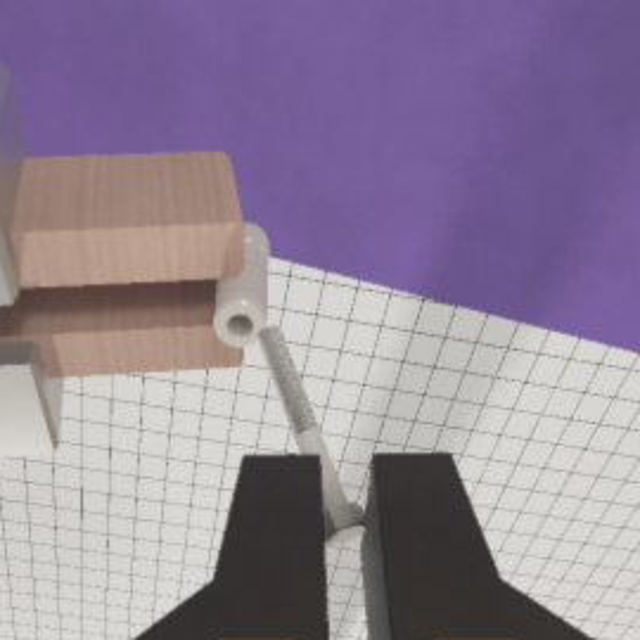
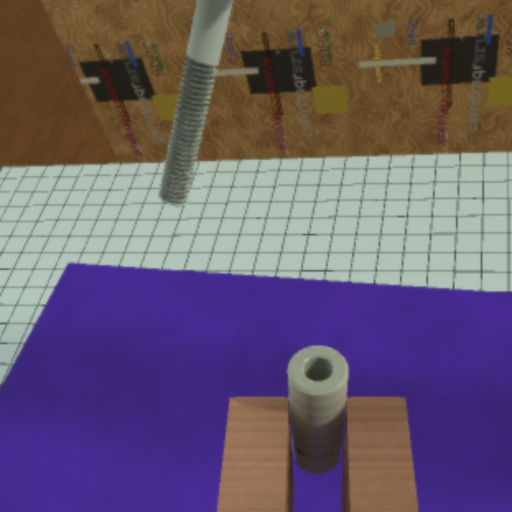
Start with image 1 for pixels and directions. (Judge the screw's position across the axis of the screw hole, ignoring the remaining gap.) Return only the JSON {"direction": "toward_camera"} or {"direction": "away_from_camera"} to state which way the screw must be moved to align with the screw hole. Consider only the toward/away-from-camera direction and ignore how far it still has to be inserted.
{"direction": "away_from_camera"}
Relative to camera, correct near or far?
Far
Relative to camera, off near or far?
Near
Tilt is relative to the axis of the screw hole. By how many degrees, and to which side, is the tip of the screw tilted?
20° to the left
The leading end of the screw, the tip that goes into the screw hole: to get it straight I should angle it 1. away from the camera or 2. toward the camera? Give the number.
1
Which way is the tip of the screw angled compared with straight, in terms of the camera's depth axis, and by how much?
Toward the camera, 20°
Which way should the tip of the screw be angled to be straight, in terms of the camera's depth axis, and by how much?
Away from the camera, 20°
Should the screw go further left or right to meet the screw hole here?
left
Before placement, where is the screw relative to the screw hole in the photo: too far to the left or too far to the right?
It's too far to the right.
